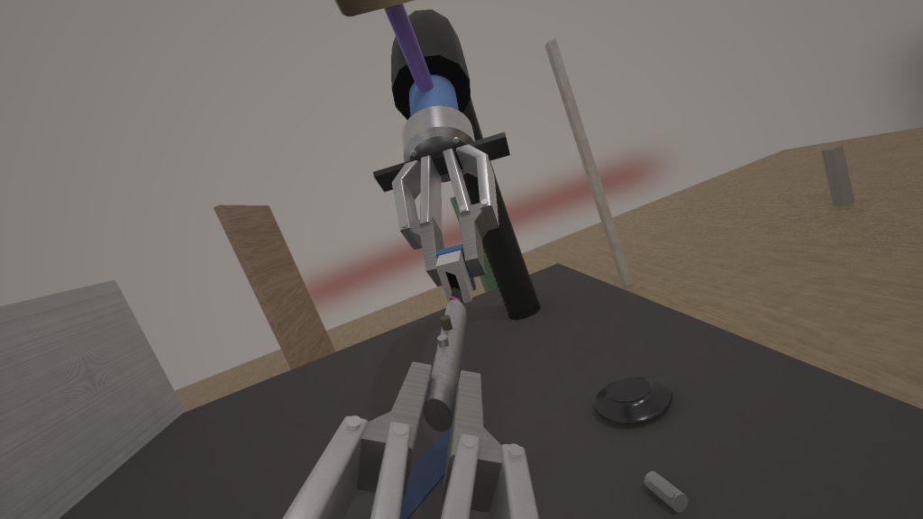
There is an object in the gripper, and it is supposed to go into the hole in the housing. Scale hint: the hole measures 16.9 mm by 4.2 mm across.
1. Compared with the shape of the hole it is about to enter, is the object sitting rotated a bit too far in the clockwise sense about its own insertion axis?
Yes
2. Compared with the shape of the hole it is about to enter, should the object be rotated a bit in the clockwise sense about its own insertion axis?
No
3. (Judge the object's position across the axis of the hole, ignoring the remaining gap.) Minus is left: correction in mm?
-4.5 mm
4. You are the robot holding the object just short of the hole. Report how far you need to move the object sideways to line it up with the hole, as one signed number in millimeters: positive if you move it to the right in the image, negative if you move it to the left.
-4.5 mm
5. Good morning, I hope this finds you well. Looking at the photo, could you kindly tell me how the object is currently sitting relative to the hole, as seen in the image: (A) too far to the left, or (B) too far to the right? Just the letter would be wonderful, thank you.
B
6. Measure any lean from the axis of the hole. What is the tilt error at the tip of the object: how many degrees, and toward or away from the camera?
1.8° toward the camera
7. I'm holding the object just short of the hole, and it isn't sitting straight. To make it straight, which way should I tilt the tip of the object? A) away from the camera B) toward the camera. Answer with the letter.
A
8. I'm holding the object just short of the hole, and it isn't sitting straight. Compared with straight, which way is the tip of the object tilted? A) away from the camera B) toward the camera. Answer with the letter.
B
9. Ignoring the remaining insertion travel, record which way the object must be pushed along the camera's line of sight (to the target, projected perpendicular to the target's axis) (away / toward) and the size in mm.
Toward, 3.2 mm
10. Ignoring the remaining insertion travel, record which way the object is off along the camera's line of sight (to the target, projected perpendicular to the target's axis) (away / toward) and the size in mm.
Away, 3.2 mm
